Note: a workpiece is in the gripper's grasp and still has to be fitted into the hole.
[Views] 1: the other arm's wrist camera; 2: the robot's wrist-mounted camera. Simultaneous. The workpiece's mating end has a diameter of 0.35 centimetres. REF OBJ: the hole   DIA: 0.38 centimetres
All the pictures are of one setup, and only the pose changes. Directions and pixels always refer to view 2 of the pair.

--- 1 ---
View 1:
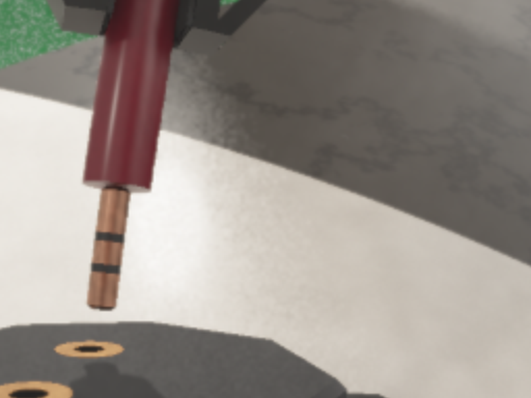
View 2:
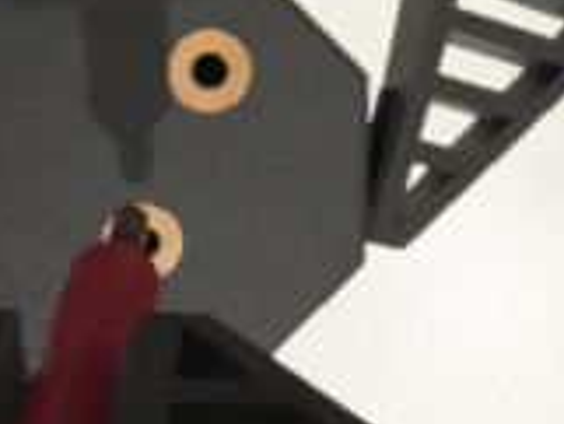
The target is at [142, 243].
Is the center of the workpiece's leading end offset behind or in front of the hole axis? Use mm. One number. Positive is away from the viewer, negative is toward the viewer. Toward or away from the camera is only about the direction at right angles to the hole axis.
-4
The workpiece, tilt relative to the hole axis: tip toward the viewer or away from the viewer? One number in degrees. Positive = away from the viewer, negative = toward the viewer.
-5

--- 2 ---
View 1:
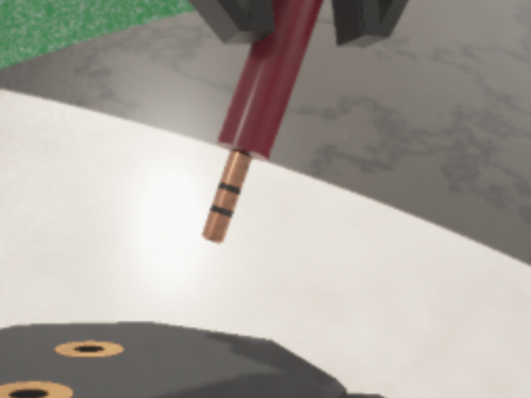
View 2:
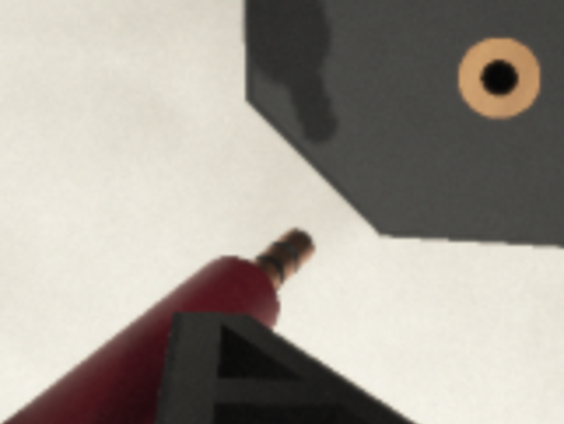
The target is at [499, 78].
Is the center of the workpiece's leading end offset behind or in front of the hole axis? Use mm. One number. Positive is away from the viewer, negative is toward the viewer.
13
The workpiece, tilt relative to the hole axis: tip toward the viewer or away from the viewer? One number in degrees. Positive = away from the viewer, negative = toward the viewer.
2

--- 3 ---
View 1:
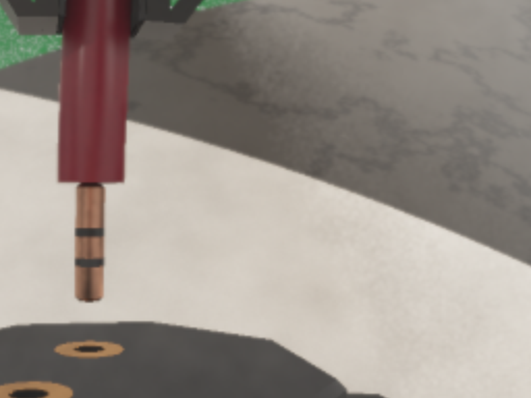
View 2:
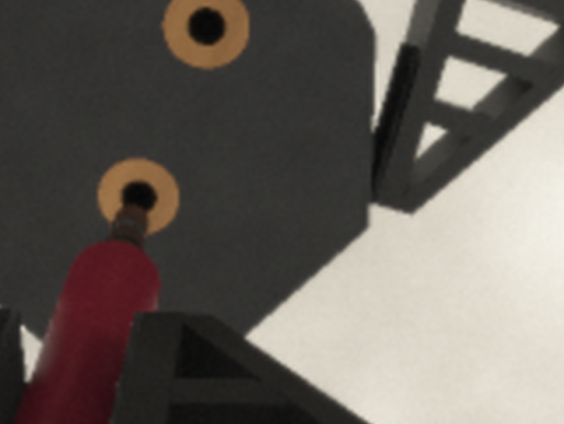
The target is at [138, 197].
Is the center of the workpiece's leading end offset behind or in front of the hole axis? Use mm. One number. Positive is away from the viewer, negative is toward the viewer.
0
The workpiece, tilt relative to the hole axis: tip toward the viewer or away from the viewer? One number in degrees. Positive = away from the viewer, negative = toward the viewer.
0

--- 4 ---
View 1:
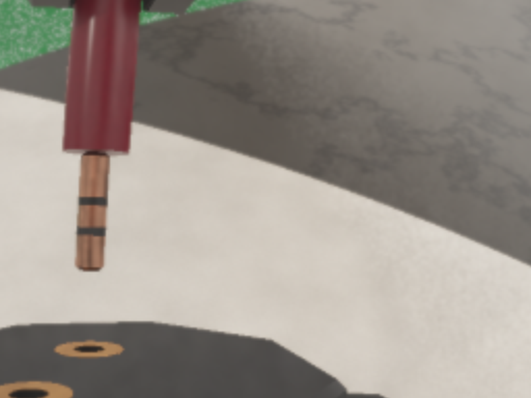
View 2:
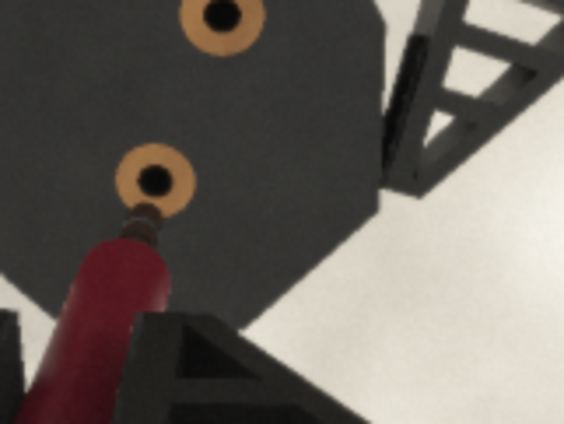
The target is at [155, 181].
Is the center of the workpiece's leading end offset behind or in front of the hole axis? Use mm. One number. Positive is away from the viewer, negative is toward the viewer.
0
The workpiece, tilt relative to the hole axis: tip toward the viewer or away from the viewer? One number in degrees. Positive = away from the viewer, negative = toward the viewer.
-1

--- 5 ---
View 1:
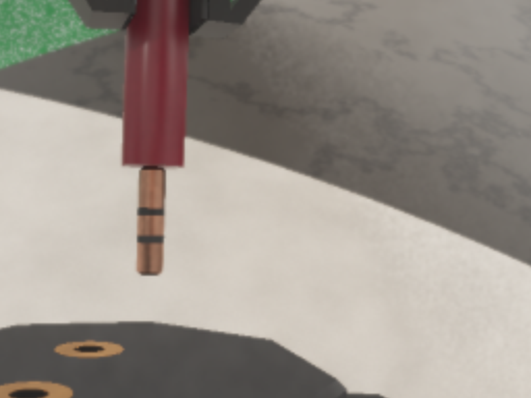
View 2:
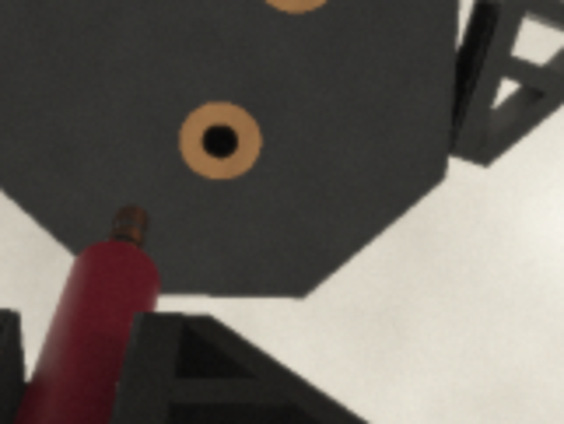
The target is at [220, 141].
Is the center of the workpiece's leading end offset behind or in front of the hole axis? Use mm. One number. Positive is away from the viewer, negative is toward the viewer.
7
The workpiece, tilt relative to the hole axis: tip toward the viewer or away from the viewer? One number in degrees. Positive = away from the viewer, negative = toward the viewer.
0

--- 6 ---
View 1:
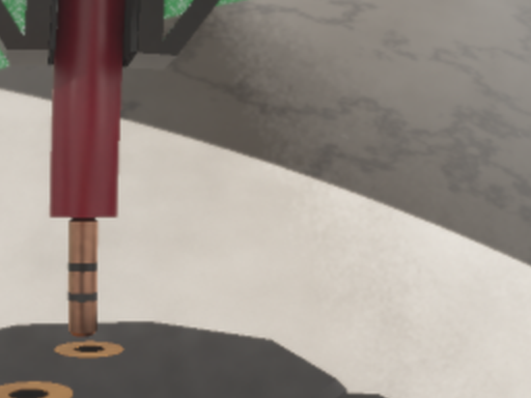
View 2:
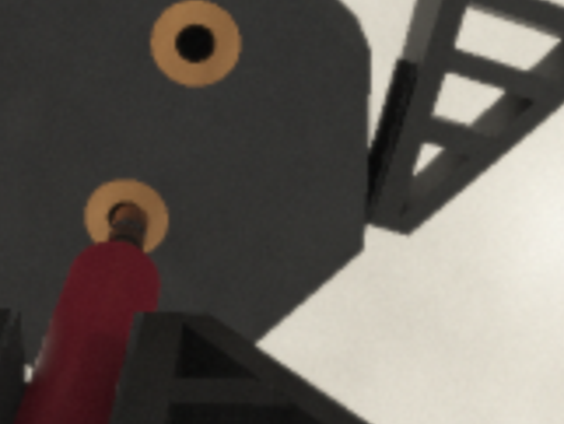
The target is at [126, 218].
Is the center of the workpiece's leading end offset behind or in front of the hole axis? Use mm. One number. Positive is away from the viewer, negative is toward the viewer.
-1
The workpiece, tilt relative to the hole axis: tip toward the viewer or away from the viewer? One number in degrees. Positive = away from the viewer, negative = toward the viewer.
0
